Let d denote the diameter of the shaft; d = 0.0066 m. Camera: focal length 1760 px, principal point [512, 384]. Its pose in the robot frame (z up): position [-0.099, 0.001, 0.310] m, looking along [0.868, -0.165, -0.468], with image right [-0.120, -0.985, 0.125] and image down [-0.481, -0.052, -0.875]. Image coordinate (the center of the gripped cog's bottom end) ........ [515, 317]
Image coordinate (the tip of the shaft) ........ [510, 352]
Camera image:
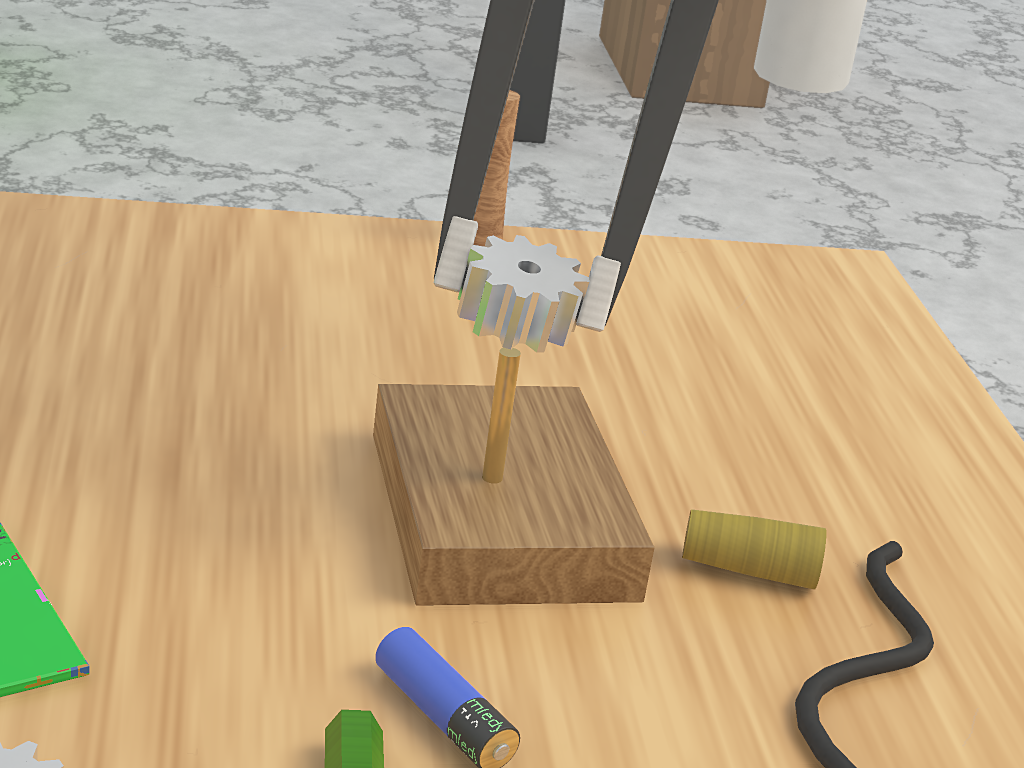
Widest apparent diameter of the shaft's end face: 21 px
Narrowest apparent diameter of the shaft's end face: 10 px
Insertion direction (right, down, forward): [-0.12, 0.88, 0.47]
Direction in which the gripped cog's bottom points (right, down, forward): [-0.23, 0.81, 0.54]
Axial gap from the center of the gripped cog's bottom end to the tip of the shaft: 12.2 mm
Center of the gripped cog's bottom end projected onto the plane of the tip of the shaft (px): [510, 353]

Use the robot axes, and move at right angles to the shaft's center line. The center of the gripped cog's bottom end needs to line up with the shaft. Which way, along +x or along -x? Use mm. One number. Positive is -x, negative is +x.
-0.8

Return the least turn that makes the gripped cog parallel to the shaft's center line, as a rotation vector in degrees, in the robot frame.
[-6, 6, 0]

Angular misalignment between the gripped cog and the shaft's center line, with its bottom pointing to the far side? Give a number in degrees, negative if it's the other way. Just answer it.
+5

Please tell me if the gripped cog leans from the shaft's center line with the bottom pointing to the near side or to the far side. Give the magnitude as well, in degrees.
5 deg to the far side

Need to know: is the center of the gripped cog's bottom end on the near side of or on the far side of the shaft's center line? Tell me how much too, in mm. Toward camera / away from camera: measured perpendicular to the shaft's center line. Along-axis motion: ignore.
0.8 mm to the near side

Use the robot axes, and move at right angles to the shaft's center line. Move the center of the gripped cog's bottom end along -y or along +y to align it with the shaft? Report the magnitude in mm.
0.1 mm -y

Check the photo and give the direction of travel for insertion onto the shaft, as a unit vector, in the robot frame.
[0.00, 0.00, -1.00]

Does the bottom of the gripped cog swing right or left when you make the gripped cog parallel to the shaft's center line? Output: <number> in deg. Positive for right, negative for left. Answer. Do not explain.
+7

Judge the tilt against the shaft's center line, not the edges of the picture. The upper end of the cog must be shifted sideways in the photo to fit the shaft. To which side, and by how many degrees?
Left, 7°
